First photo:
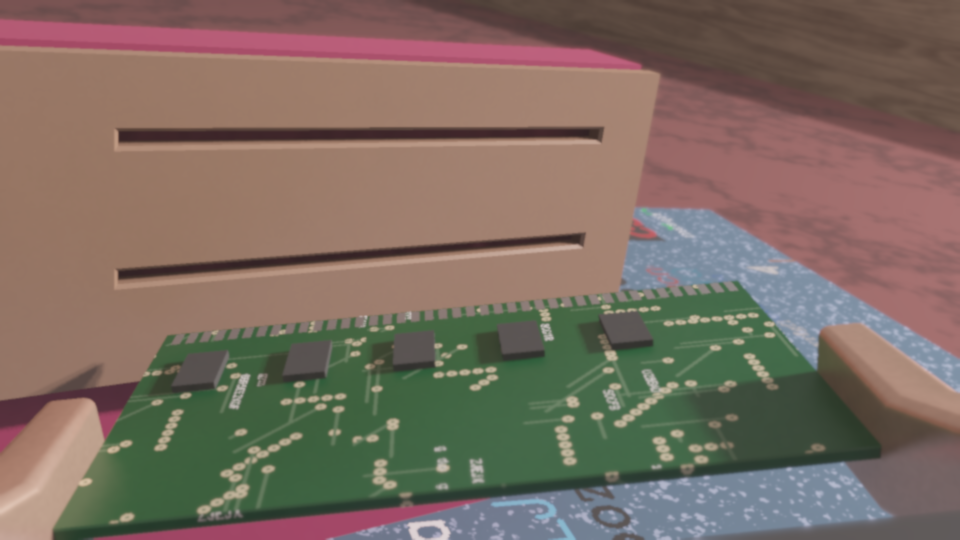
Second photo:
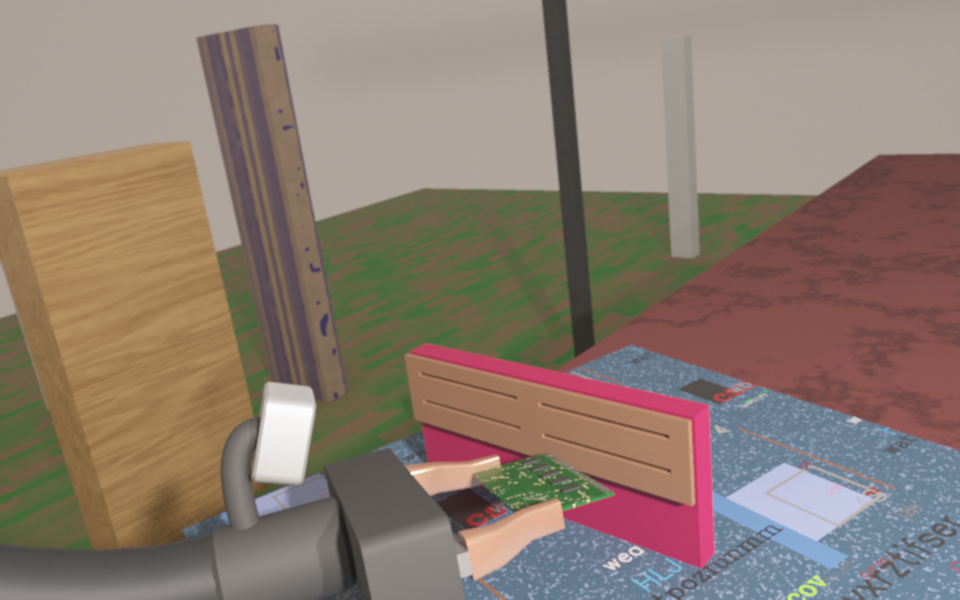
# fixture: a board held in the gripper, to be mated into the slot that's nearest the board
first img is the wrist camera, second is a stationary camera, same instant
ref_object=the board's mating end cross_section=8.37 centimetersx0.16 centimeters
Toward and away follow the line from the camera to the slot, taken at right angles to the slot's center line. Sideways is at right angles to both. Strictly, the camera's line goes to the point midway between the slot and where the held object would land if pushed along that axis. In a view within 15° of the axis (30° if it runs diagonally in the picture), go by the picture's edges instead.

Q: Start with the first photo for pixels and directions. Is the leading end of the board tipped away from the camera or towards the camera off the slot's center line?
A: away
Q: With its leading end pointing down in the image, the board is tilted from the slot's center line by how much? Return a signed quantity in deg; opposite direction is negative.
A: -16
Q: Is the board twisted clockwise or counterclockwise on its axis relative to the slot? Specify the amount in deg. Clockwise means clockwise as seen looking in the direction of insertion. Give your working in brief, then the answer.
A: Across its leading end, its midline runs from (182, 338) to (724, 286)
Matched to the slot, that would run from (177, 285) to (718, 336)
So it's rolled about 12° counterclockwise
Final answer: 12° counterclockwise
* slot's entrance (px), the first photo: (383, 256)
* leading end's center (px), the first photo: (455, 312)
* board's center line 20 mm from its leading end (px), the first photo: (461, 372)
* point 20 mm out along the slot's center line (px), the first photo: (443, 303)
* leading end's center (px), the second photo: (578, 471)
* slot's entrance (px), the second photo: (602, 452)
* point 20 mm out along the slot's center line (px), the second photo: (582, 468)
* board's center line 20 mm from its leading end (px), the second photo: (544, 481)
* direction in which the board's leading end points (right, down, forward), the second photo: [0.94, -0.20, 0.29]
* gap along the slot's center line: 23.4 mm
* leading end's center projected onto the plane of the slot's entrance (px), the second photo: (602, 452)
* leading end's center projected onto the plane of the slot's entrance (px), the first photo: (383, 256)
